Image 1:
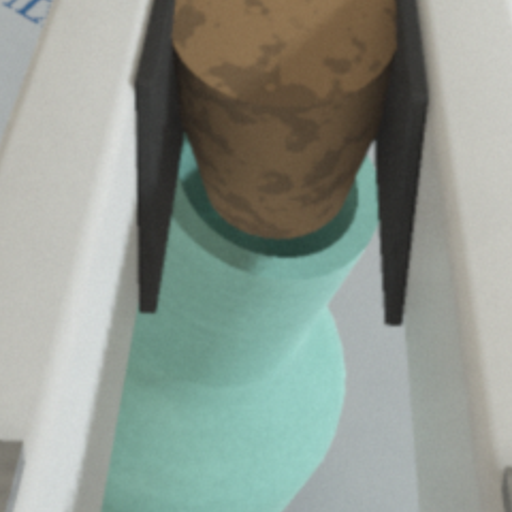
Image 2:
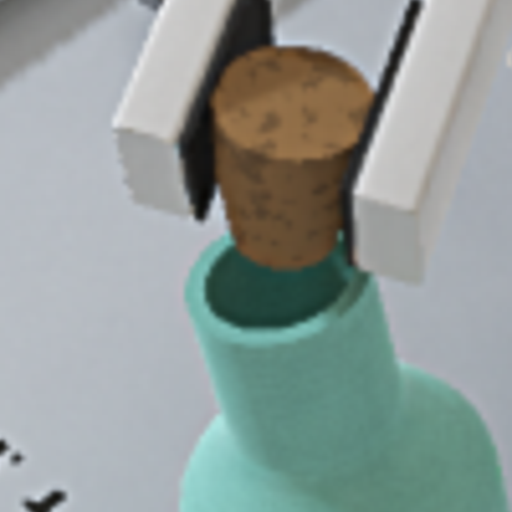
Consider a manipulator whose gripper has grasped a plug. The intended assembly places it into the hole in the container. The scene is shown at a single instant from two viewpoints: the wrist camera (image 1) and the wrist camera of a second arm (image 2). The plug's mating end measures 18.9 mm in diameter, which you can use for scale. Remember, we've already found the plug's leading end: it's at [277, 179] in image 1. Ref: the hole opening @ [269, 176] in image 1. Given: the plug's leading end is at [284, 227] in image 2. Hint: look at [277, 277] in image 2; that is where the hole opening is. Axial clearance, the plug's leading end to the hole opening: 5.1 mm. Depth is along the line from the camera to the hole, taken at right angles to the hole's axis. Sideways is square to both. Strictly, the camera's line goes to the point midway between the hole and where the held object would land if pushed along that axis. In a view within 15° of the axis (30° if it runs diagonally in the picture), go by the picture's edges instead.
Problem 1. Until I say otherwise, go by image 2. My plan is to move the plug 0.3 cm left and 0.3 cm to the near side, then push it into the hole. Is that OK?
Not yet. Tilt the plug's rear end 13.3° left and 8.9° to the far side, pivoting on its leading end. Then make that move, and push it straight in.
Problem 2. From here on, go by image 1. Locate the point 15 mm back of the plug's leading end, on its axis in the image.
[281, 80]
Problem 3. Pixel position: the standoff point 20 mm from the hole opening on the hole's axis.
[333, 57]
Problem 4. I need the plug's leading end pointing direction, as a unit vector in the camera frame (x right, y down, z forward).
[-0.02, 0.61, 0.79]
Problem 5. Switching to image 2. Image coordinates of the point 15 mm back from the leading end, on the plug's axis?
[290, 146]
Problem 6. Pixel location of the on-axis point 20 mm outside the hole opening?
[244, 161]
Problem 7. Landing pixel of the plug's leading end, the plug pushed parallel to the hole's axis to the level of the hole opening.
[292, 256]
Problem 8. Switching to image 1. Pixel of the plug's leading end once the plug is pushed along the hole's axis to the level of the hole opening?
[262, 207]
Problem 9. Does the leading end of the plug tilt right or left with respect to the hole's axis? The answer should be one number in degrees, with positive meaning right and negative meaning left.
+15.2
